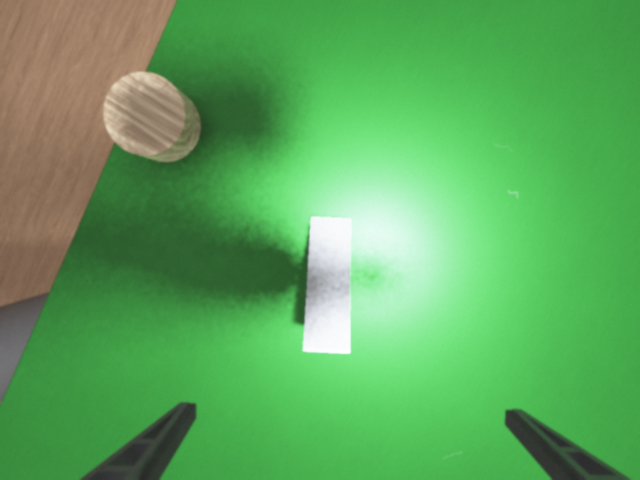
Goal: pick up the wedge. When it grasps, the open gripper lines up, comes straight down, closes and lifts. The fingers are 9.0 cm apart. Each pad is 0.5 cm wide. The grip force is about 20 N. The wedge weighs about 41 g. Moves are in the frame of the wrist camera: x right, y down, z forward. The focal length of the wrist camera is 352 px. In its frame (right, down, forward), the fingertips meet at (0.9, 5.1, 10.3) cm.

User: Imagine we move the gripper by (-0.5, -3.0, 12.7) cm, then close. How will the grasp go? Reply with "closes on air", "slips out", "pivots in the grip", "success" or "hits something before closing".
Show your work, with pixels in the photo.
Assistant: Open fingertips: (257, 269) and (395, 272)
Their height above the table: 0.6 cm
Way in: clear.
The fingers overlap it by 1.8 cm from their tips.
Width at the pads: 2.5 cm
Once gripped, the pads press on it head-on.
Weight: about 41 g
Center of mass: (327, 294), 1.3 cm horizontally from the middle of where it's gripped
The pads can hold that.
Answer: success

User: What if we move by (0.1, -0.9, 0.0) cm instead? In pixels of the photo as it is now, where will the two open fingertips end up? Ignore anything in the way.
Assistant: (200, 378) and (507, 384)
